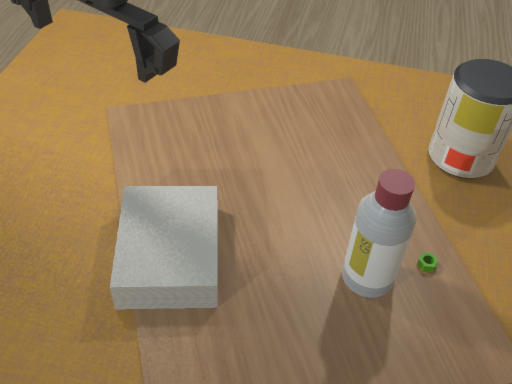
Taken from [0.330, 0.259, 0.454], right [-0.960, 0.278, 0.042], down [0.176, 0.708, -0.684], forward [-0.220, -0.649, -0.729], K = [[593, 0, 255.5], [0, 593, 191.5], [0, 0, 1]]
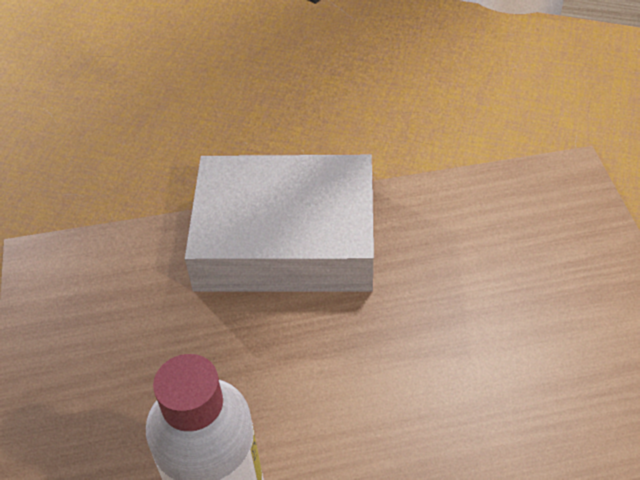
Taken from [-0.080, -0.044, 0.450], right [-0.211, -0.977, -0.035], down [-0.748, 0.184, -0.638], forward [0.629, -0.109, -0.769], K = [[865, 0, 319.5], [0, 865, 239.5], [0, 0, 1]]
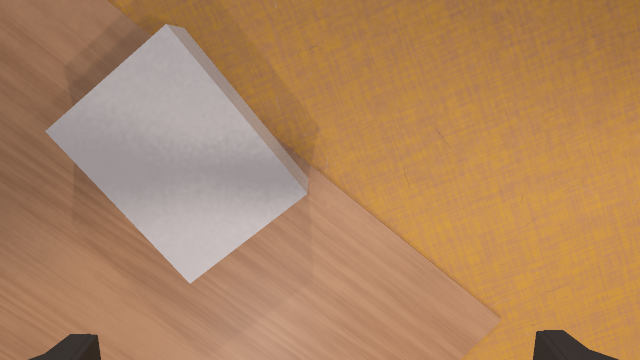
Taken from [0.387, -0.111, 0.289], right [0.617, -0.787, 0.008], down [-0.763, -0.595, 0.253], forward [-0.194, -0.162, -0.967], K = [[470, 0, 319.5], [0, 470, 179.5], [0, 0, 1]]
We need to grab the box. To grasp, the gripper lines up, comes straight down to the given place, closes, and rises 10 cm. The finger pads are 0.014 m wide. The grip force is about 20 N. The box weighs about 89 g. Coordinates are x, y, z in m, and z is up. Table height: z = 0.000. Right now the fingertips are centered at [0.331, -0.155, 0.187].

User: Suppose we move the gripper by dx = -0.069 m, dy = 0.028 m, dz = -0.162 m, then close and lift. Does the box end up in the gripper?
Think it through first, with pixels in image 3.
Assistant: Open fingertips: [120, 245] and [298, 244]
Their height above the table: 0.025 m
Way in: clear.
The fingers overlap it by 0.009 m from their tips.
They meet a corner or a slope.
That's too steep for friction to hold.
Answer: No.

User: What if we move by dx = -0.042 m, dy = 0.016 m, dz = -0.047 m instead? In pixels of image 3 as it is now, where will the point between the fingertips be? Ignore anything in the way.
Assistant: [210, 333]

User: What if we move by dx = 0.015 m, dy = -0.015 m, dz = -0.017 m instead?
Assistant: [391, 309]

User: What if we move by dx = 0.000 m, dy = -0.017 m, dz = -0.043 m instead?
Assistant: [356, 305]

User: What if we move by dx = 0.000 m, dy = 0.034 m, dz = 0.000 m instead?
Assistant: [205, 280]

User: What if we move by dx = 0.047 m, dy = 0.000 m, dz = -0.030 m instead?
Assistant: [416, 182]

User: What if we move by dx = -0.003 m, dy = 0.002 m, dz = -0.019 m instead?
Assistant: [304, 318]
